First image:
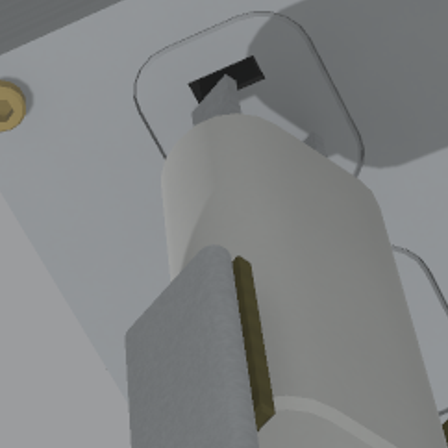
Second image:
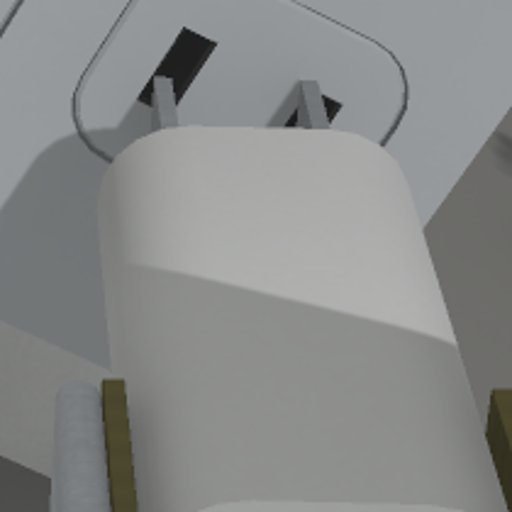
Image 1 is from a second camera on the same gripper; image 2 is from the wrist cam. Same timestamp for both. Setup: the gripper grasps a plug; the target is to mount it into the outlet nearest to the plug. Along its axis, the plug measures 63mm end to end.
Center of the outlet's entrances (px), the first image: (249, 124)
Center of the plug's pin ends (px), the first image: (256, 123)
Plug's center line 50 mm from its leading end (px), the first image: (310, 405)
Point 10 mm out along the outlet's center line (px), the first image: (258, 170)
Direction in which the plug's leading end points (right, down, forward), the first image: [0.02, -0.38, 0.92]
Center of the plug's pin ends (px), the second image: (232, 108)
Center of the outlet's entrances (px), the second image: (239, 102)
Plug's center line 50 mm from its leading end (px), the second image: (305, 476)
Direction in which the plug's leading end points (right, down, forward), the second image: [0.02, -0.38, 0.92]
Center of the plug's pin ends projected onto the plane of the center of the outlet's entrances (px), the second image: (232, 107)
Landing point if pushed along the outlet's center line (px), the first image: (256, 123)
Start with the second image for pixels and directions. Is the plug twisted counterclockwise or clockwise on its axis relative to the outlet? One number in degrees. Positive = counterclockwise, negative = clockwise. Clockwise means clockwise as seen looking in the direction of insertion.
27
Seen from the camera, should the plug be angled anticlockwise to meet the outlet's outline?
No
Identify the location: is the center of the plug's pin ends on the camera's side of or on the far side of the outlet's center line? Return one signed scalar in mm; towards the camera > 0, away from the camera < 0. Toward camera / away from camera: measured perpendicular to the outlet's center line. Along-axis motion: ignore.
0
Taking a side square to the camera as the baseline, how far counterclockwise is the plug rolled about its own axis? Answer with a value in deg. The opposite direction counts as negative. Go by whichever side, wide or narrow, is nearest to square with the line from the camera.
-14
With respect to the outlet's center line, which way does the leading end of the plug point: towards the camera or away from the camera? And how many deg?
0 deg
